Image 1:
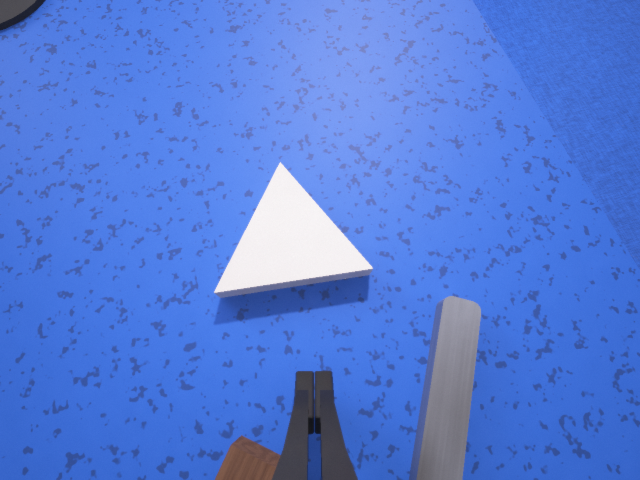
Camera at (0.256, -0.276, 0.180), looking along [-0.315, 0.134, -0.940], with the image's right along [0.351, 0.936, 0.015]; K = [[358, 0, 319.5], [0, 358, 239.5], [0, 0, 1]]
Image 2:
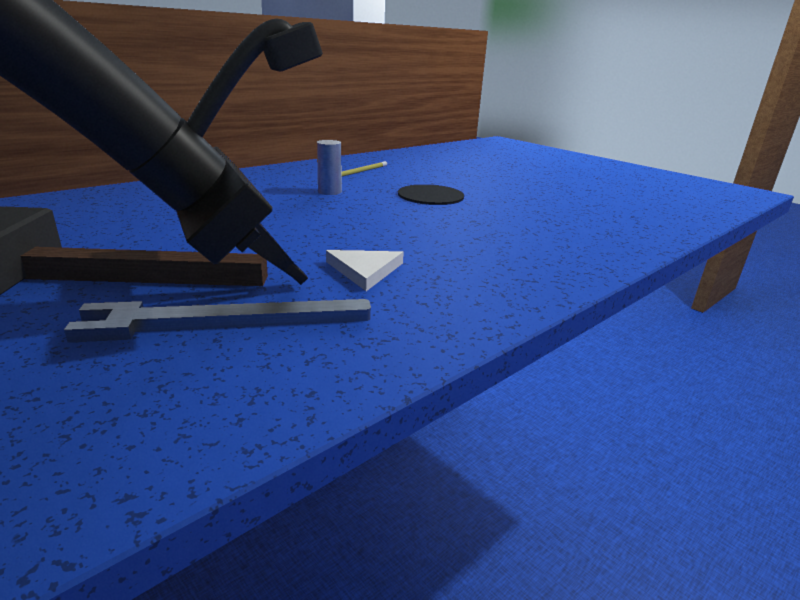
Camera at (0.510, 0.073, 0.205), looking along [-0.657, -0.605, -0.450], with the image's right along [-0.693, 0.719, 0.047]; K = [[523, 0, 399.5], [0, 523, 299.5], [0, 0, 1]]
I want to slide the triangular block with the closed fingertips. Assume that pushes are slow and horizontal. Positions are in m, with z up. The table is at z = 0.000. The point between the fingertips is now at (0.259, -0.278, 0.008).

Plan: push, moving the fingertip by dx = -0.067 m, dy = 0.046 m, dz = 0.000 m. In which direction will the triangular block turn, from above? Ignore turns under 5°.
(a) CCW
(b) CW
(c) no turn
a

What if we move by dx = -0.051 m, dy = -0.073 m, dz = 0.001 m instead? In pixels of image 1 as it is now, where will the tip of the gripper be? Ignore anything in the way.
(128, 328)

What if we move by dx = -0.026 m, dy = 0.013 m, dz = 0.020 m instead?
(321, 307)
